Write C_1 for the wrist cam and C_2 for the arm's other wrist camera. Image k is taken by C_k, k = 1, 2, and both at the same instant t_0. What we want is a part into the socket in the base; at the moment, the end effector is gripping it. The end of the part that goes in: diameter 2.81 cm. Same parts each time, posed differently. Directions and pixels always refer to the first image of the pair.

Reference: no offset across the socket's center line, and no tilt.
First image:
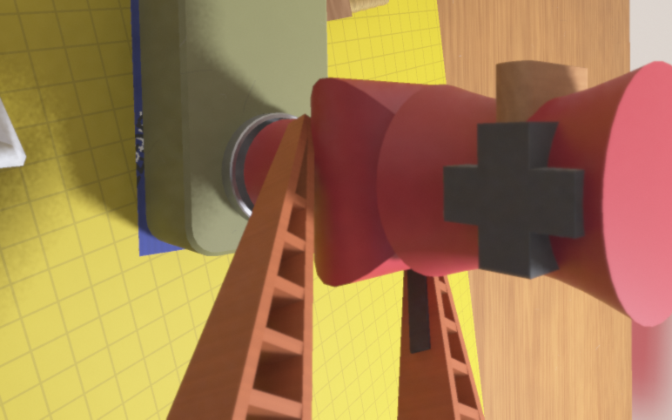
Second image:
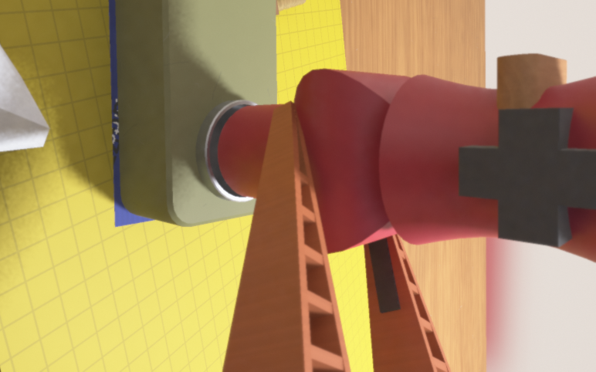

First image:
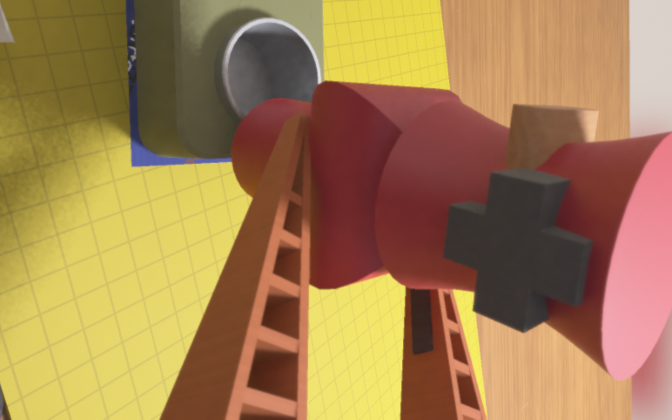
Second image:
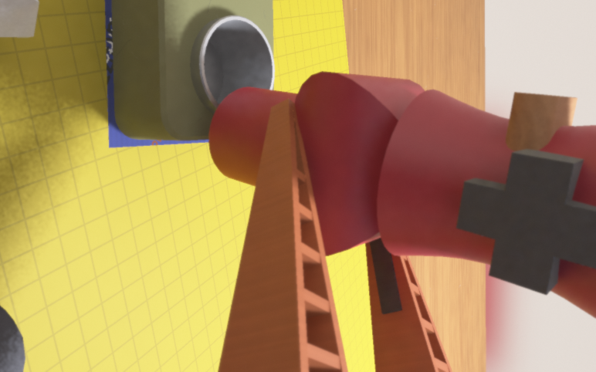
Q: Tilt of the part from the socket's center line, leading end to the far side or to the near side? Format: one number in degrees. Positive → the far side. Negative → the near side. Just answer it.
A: -3

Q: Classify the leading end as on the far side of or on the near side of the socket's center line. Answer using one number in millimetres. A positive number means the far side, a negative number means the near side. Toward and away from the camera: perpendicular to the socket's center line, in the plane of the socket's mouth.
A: -4.2

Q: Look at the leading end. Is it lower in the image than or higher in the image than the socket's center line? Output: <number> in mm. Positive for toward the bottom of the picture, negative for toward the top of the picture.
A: 19.7

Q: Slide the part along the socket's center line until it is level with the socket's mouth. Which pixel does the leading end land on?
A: (269, 149)

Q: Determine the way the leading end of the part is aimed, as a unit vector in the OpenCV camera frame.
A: [-0.70, -0.18, 0.69]

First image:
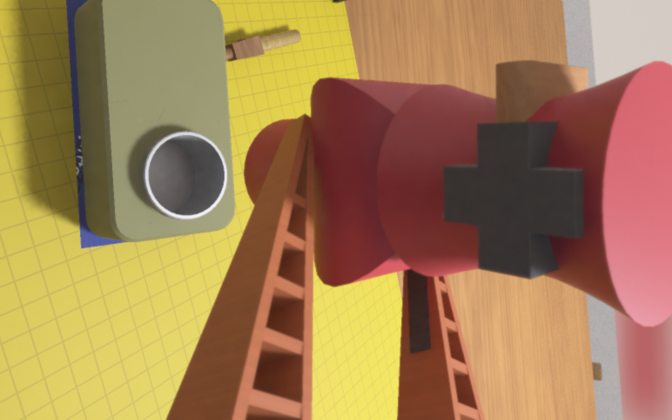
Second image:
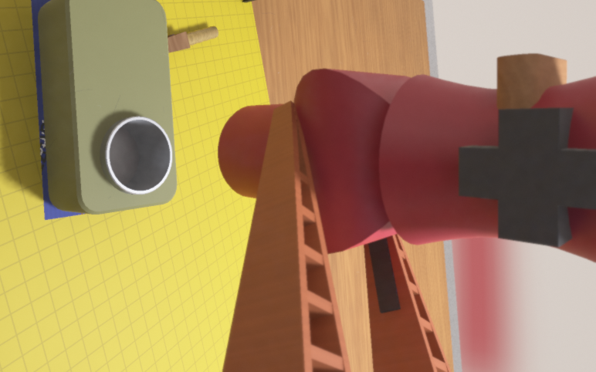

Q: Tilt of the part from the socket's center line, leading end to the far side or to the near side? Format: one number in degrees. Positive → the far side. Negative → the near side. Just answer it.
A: 1

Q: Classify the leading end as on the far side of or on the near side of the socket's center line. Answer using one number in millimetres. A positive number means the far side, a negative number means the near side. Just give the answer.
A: -1.8

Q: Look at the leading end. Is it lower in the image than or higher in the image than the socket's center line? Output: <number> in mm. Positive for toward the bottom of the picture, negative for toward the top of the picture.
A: 0.8

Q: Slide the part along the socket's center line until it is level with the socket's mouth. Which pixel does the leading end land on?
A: (183, 177)

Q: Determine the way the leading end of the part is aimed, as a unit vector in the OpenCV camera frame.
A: [-0.67, -0.02, 0.74]

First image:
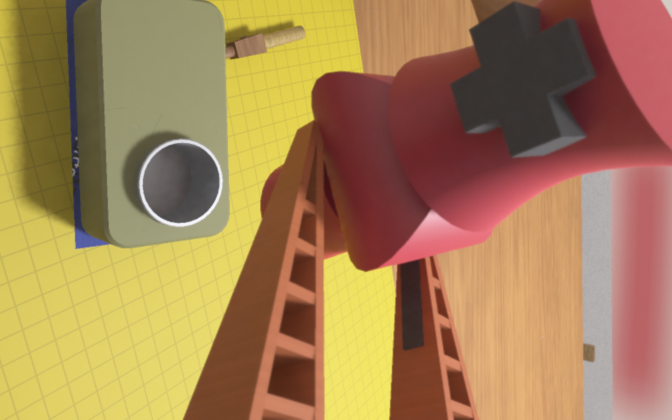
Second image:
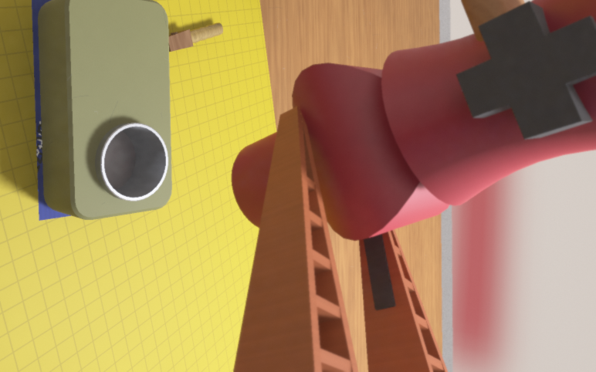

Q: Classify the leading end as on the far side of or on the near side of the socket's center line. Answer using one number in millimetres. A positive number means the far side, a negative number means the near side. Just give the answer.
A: 4.6

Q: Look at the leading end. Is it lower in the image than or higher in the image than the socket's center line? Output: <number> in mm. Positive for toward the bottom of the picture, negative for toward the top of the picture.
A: 4.1

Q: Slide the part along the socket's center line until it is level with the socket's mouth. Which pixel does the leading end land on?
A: (193, 195)

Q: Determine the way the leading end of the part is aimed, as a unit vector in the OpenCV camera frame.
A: [-0.64, 0.33, 0.69]
